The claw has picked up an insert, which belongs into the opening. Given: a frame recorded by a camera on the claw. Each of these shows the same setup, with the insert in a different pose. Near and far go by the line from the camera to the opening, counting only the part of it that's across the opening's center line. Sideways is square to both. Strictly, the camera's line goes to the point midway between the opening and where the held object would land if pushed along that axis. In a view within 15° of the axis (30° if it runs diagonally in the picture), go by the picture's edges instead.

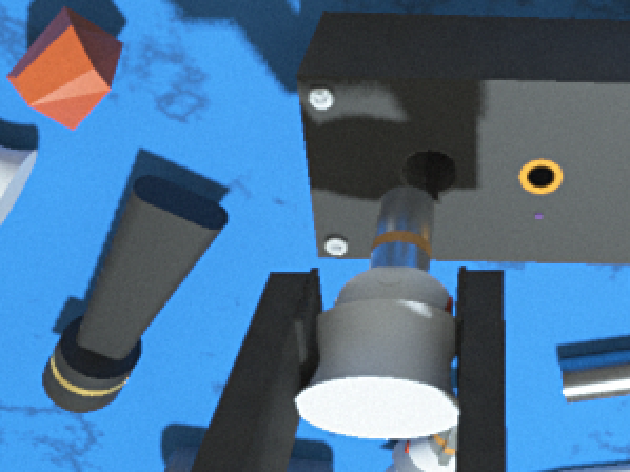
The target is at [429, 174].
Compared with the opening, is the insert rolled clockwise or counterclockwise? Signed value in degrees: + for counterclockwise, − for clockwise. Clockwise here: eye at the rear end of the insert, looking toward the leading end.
2
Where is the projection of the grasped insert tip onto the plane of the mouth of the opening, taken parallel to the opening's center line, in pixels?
[413, 173]

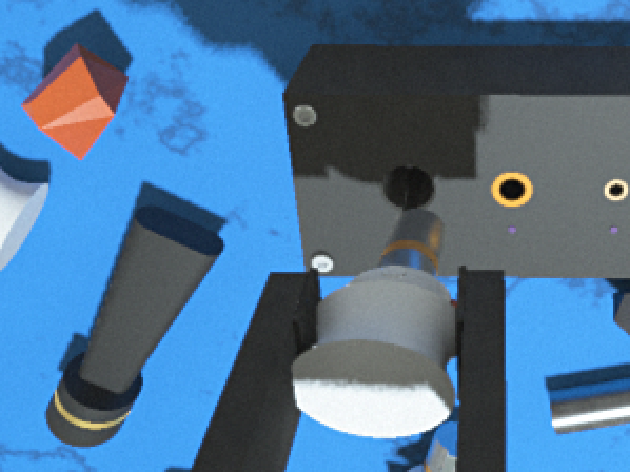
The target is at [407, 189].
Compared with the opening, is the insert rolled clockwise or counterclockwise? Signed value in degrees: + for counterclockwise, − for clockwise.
0
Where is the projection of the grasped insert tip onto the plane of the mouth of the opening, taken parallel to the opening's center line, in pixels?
[428, 183]

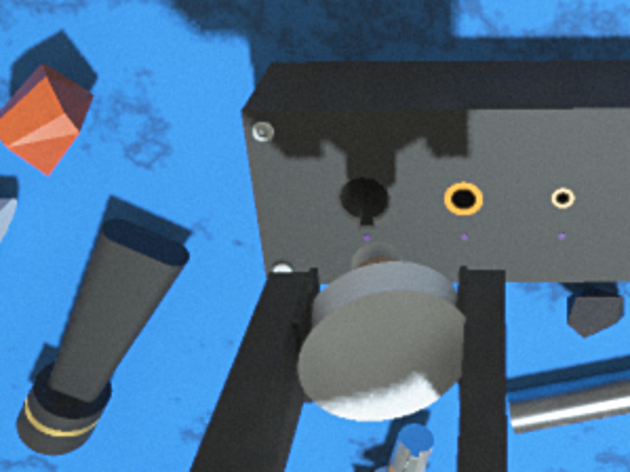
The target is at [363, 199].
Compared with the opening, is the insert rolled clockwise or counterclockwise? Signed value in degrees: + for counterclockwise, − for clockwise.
8
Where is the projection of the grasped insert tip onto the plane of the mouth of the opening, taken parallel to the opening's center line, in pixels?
[392, 198]

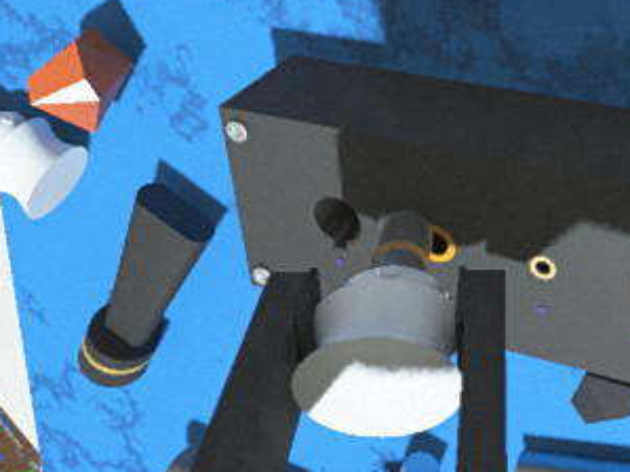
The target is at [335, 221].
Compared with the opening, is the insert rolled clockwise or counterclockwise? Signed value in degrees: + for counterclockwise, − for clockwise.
0
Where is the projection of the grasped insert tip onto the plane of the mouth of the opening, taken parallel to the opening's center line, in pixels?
[410, 226]

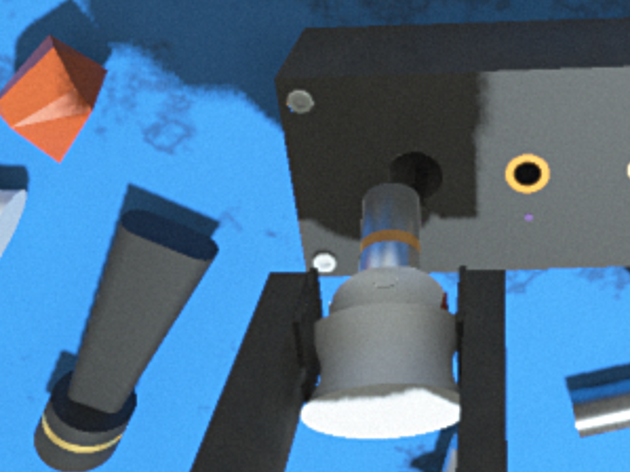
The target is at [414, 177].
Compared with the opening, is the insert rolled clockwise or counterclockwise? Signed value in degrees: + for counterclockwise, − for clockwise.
-2
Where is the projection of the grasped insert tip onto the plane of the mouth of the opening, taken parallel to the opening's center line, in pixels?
[396, 178]

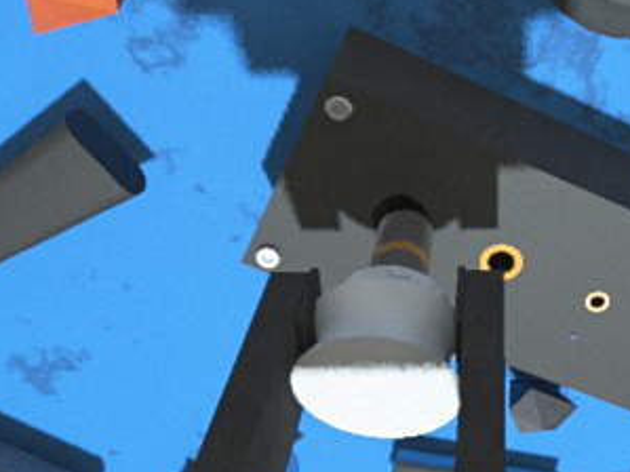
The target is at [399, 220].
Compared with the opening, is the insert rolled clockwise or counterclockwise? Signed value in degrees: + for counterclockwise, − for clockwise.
14
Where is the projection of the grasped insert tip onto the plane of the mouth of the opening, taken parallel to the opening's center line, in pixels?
[406, 227]

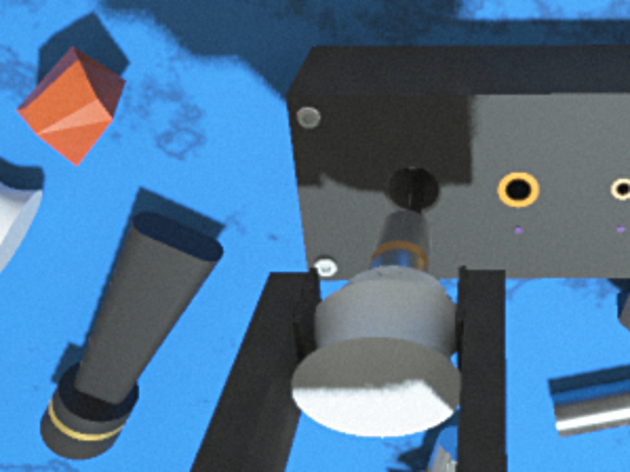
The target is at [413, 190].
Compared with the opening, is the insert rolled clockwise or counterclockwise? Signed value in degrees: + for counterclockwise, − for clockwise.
0
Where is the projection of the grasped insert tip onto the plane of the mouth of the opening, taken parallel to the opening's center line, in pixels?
[413, 190]

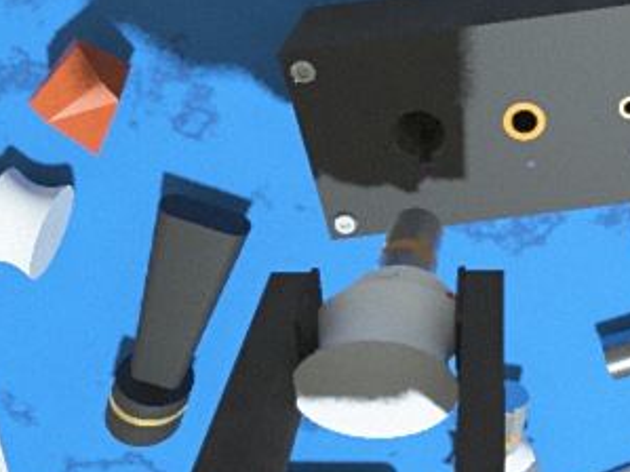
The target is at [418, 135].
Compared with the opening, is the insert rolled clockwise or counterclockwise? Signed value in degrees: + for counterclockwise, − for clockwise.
1
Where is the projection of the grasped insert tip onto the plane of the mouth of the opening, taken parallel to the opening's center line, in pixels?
[425, 179]
